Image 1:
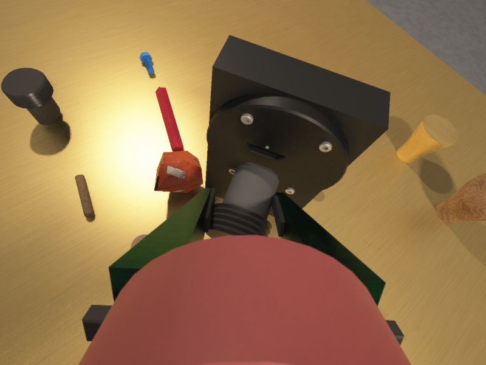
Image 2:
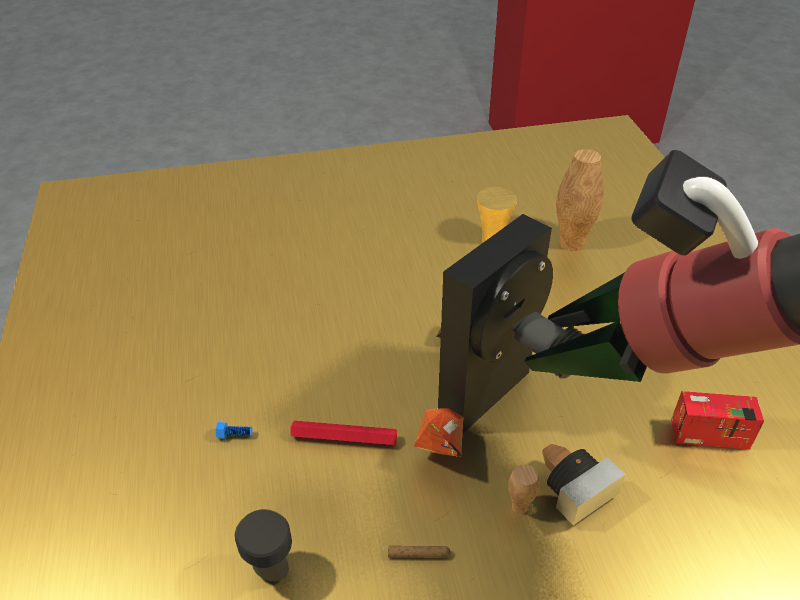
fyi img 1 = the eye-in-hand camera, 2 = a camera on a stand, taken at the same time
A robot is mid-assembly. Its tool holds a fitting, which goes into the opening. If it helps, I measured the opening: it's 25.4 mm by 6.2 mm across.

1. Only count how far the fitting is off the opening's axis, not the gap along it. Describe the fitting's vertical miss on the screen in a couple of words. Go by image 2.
Too far down

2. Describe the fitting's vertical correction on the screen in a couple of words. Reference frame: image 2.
Move it up

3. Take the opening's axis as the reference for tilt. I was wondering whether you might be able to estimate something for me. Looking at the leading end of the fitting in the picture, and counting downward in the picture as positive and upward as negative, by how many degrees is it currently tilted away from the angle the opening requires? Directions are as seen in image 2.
-2.8°

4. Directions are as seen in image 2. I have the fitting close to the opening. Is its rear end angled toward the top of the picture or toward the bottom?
Bottom

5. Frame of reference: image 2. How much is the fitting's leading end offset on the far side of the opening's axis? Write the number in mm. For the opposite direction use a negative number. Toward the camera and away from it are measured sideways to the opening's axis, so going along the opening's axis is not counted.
6.8

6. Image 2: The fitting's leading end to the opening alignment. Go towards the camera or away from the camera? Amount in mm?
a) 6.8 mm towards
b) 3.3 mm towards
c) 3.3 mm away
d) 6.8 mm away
a

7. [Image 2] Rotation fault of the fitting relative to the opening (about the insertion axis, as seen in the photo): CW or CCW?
CCW

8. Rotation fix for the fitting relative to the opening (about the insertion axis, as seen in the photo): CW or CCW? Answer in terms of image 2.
CW
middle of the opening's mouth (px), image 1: (264, 152)
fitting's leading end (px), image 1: (260, 166)
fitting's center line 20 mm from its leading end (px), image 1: (250, 193)
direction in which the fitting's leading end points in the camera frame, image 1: [0.33, -0.85, 0.42]
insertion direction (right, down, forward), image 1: [0.29, -0.84, 0.45]
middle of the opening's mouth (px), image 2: (514, 310)
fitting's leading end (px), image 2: (519, 321)
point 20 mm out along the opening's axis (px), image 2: (536, 323)
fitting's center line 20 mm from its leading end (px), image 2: (540, 335)
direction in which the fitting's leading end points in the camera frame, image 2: [-0.70, -0.50, 0.50]
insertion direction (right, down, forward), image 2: [-0.73, -0.46, 0.51]
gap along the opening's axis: 5.4 mm
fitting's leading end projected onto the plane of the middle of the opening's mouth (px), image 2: (513, 318)
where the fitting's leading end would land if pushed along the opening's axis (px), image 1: (262, 160)

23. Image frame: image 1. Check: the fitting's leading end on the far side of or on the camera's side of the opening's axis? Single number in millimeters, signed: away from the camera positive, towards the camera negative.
8.5
